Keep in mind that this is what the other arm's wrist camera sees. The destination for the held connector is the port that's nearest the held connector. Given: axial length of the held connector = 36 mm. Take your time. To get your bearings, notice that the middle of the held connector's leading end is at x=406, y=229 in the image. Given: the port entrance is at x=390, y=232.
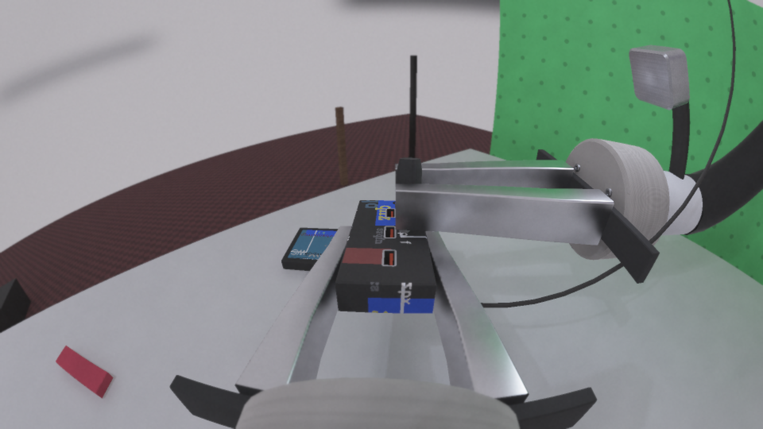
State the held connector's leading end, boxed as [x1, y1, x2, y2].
[398, 225, 413, 233]

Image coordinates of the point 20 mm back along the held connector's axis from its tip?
x=408, y=191

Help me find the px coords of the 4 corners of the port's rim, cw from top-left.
x=385, y=226, x=394, y=226, x=394, y=237, x=385, y=237

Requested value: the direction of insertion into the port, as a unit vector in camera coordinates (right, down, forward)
[-0.01, 0.91, 0.42]

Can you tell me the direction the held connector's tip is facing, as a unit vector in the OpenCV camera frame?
[-0.03, 0.96, 0.28]

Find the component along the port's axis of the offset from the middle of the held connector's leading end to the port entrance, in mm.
2.4

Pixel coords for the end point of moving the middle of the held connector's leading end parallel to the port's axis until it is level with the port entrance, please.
x=406, y=233

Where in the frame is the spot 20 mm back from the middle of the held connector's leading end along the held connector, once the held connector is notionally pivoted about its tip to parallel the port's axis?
x=408, y=193

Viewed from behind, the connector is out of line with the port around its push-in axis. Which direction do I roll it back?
Counterclockwise

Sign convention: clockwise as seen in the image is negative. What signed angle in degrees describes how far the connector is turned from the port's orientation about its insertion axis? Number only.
-19

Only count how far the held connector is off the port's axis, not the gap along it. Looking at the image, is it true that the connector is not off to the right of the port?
No

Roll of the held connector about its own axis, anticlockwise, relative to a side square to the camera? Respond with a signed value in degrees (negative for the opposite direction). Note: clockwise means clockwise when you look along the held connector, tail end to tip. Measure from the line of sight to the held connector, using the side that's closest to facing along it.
-16

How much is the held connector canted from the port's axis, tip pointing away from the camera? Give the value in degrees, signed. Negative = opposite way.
-9

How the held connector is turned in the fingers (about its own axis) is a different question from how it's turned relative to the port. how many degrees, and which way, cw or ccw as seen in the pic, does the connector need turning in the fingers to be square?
20° ccw

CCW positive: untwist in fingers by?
+20°

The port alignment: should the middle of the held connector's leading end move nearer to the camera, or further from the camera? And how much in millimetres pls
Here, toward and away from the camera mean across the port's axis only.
1.4 mm further

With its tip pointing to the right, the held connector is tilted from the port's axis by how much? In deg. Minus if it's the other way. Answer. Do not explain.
-1
